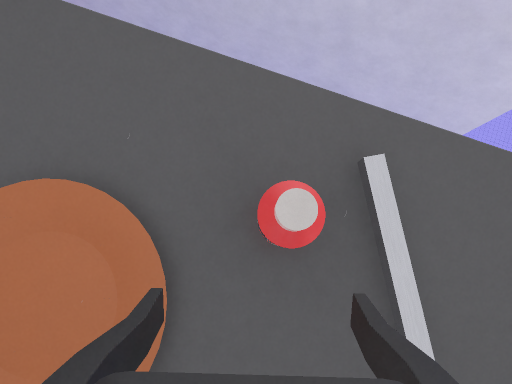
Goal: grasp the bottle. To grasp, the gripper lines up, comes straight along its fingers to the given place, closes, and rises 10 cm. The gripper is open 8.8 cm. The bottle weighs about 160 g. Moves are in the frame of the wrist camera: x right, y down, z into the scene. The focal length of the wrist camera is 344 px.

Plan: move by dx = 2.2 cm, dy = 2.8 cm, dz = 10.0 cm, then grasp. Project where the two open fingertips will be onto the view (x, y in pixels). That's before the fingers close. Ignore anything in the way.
[228, 297] and [344, 301]

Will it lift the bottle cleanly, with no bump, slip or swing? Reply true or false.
false
